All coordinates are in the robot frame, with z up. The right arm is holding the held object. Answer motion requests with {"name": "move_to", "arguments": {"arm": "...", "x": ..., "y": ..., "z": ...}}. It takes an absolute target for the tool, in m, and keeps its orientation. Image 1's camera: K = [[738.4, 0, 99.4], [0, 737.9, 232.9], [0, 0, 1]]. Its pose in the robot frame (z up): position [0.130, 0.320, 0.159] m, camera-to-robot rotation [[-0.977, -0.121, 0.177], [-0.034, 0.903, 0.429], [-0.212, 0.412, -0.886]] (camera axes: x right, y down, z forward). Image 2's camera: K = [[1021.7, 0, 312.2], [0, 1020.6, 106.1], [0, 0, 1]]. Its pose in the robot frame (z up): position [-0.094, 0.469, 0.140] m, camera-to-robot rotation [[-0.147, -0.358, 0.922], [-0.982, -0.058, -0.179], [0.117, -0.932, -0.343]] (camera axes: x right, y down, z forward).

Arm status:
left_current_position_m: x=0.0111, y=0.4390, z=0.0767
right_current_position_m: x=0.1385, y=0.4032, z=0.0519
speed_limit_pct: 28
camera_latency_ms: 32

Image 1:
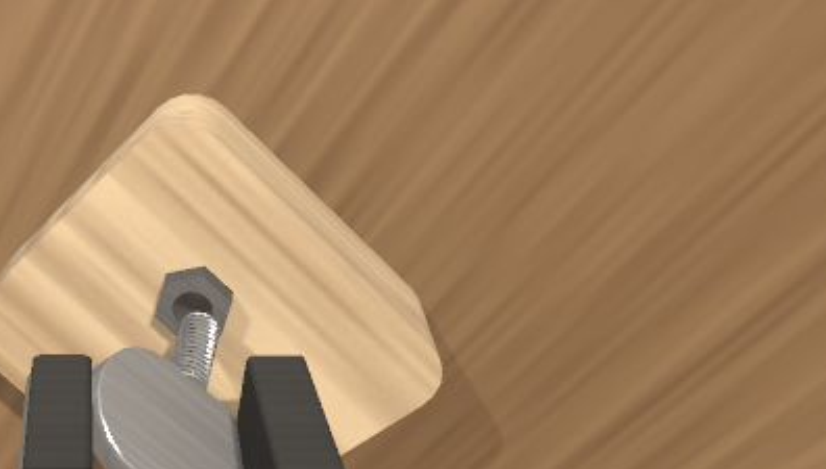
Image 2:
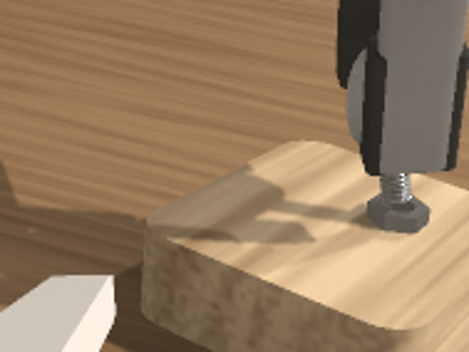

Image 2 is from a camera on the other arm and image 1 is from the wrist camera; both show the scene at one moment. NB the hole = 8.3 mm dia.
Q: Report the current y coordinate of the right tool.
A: 0.4032 m

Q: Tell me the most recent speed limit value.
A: 28%

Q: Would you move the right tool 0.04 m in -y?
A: {"name": "move_to", "arguments": {"arm": "right", "x": 0.1385, "y": 0.3632, "z": 0.0519}}

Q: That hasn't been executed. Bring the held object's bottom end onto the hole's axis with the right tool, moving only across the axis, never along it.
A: {"name": "move_to", "arguments": {"arm": "right", "x": 0.1407, "y": 0.4015, "z": 0.0519}}
